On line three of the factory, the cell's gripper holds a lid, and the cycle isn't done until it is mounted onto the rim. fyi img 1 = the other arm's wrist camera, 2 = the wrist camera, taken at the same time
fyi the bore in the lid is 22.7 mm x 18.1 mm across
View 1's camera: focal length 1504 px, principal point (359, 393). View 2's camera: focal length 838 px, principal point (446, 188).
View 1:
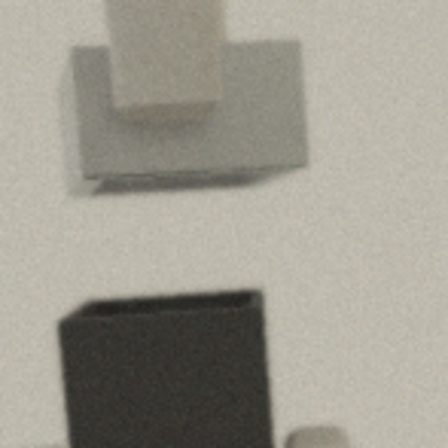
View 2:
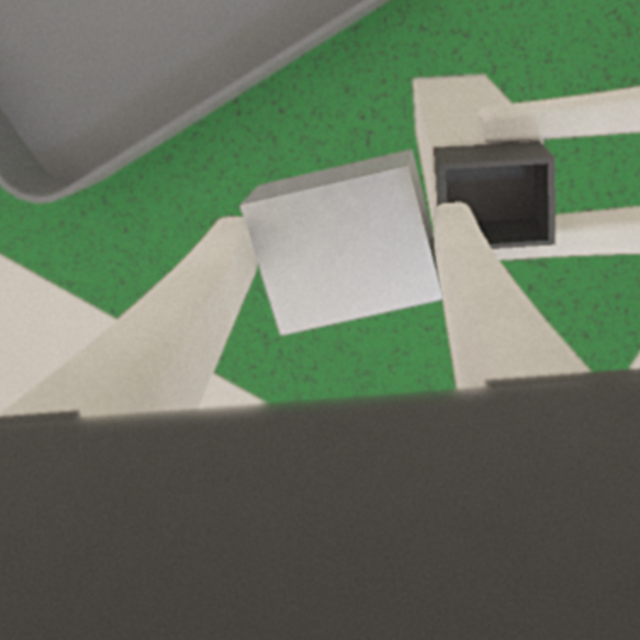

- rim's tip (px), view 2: (498, 205)
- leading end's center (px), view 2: (352, 228)
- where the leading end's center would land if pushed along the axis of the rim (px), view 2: (354, 212)
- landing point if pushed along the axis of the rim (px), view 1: (188, 281)
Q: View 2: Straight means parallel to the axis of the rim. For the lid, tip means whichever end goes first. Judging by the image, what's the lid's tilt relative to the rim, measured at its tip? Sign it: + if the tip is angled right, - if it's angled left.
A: 4.3°
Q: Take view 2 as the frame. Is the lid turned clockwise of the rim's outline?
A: No.
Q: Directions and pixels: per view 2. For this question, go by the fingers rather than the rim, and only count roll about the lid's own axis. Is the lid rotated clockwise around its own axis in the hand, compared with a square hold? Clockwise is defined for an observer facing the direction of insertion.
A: no
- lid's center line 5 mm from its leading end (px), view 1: (176, 137)
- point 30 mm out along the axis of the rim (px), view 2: (522, 257)
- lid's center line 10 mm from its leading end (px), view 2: (345, 247)
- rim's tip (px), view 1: (168, 302)
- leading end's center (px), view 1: (180, 184)
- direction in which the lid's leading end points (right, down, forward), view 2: [0.01, -0.25, 0.97]
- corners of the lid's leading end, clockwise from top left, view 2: (258, 185), (412, 149), (443, 271), (295, 304)
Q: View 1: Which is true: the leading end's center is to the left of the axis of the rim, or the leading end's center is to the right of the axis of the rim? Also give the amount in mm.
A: 2.2 mm right
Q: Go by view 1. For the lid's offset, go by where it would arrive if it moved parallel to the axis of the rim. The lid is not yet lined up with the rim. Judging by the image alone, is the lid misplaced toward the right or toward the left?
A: Toward the right
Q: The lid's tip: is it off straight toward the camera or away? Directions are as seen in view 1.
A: Toward, by 4.3°.
